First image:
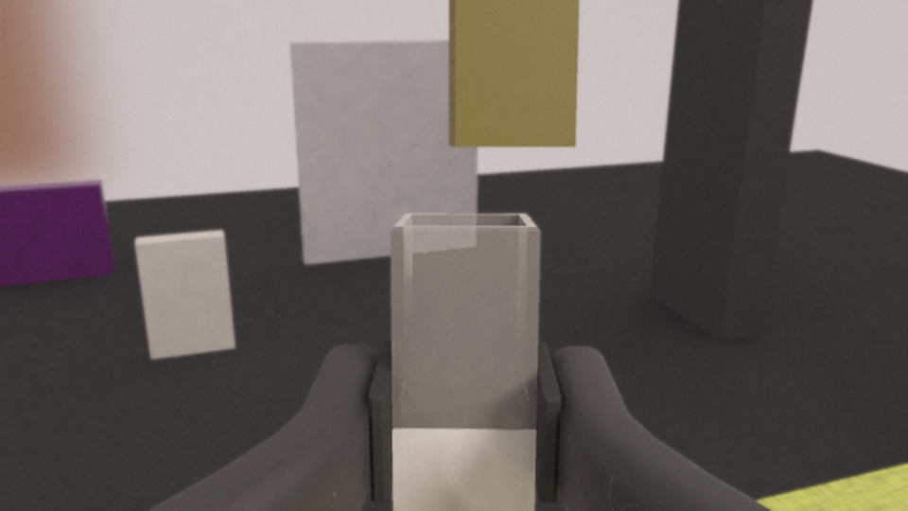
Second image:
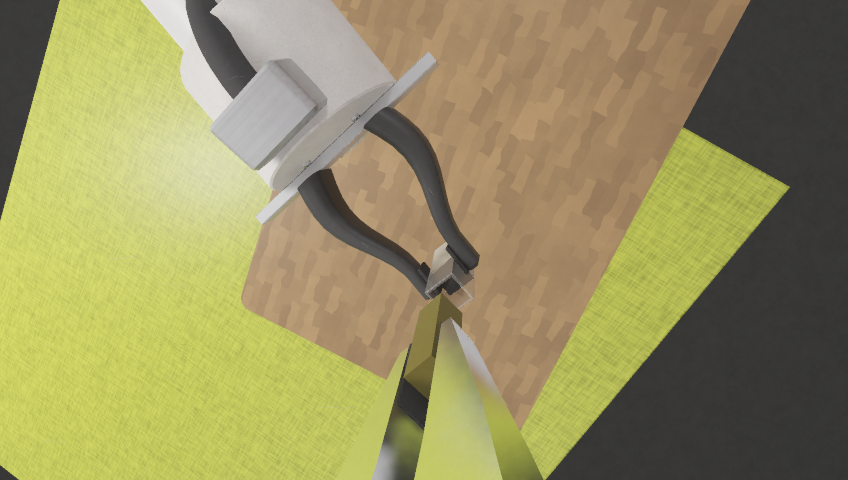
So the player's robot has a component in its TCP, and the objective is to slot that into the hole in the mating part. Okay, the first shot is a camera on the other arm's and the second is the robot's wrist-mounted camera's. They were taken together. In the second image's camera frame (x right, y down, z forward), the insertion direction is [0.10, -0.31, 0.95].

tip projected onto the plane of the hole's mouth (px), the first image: [507, 219]
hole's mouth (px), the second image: [449, 295]
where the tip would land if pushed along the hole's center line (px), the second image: [442, 303]
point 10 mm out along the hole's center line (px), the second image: [448, 306]
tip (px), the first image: [508, 146]
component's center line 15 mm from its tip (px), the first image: [509, 17]
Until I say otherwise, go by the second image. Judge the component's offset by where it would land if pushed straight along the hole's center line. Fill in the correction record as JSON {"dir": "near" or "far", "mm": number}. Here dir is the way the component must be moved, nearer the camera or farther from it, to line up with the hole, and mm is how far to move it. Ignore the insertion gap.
{"dir": "near", "mm": 4.2}
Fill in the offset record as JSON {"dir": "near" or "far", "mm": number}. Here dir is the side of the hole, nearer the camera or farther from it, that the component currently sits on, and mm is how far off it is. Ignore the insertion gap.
{"dir": "far", "mm": 4.2}
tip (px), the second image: [441, 312]
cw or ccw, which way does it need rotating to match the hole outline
cw
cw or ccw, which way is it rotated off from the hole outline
ccw
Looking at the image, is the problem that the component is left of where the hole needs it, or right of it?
It's left of it.
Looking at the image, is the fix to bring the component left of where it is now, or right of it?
The fix is to bring it right.
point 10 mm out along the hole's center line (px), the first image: [465, 136]
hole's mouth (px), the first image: [465, 219]
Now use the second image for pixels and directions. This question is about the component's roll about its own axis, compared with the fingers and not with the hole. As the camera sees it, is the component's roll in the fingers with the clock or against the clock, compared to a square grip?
against the clock
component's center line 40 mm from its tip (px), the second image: [433, 365]
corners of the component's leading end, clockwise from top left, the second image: [419, 311], [441, 292], [462, 313], [440, 330]
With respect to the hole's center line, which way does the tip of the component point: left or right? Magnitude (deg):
0°
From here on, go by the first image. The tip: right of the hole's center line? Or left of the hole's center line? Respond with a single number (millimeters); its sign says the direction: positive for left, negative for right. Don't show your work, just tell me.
-5.1
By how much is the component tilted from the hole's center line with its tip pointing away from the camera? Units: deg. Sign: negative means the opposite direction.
0
